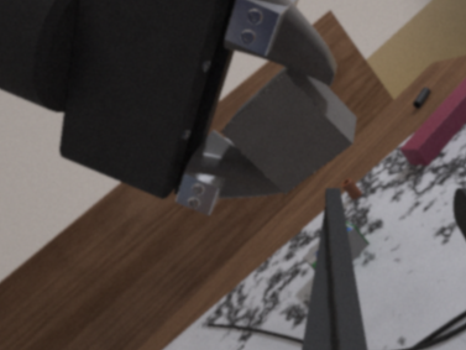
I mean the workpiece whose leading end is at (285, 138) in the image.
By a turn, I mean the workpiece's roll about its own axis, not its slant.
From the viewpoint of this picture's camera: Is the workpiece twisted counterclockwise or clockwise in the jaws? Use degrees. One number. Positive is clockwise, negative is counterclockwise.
25
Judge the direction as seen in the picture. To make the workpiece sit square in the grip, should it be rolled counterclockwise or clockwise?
counterclockwise
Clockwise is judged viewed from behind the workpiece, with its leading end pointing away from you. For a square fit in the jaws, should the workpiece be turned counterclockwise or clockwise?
clockwise
